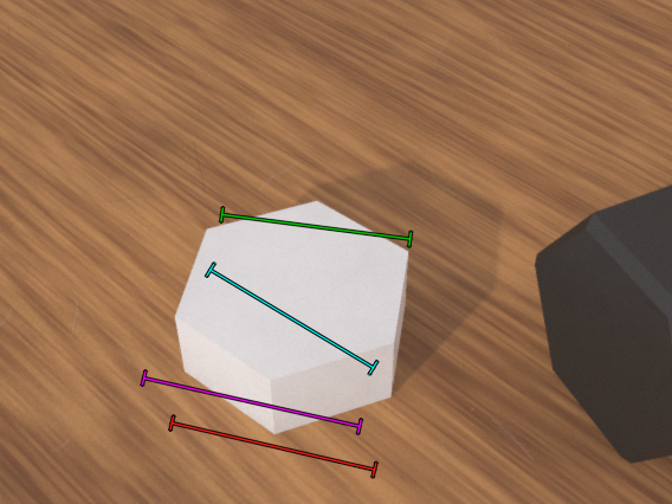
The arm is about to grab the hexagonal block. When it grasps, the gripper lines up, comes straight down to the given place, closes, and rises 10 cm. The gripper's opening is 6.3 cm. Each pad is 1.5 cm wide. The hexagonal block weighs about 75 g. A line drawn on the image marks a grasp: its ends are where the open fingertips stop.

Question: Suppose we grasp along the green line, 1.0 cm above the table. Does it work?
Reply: No
